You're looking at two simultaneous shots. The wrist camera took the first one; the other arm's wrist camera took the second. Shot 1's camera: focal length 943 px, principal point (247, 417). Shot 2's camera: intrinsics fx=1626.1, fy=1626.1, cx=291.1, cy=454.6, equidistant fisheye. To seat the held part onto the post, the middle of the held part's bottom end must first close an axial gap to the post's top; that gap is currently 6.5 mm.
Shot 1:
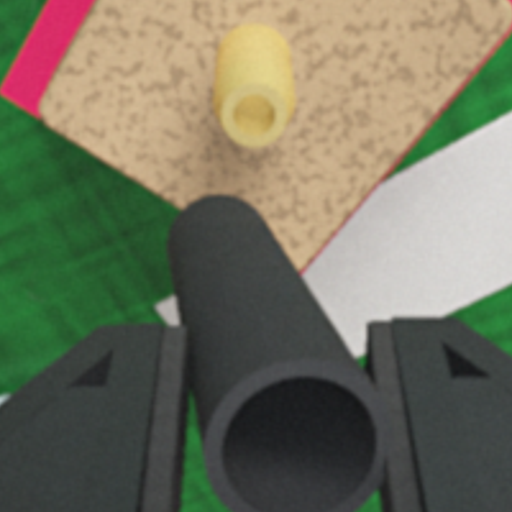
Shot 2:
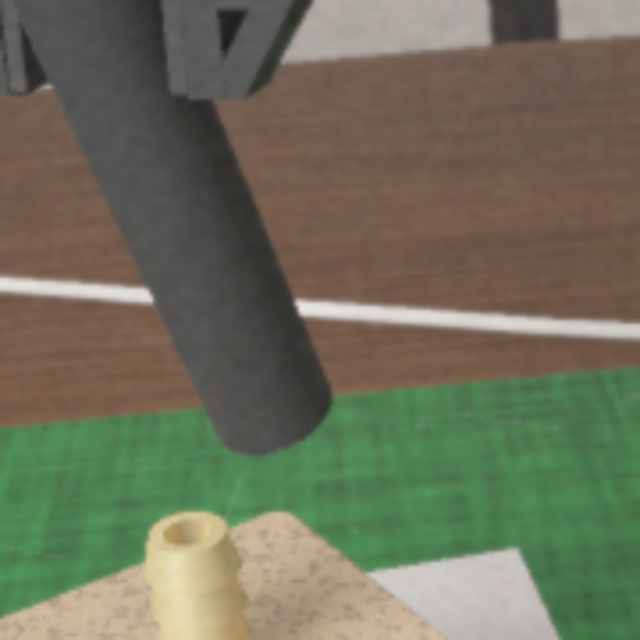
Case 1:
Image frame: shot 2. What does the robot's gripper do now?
Swing the held part's rear end 14° right and 10° away from the camera, pivoting on its leading end. Move the held part 10 mm left and 9 mm toward the camera. Then slide it straight on.
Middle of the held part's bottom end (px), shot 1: (219, 246)
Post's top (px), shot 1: (254, 115)
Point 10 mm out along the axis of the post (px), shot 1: (255, 152)
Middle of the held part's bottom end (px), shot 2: (274, 413)
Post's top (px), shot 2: (187, 532)
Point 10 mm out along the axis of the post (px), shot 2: (173, 441)
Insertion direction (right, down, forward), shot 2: [0.10, 0.87, 0.49]
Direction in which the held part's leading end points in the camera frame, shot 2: [0.31, 0.71, 0.63]
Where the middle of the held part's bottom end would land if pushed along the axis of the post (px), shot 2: (281, 470)
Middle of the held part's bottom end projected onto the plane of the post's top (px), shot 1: (220, 219)
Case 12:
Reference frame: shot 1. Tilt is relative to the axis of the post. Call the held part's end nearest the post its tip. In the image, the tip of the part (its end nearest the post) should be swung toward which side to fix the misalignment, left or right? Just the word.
right
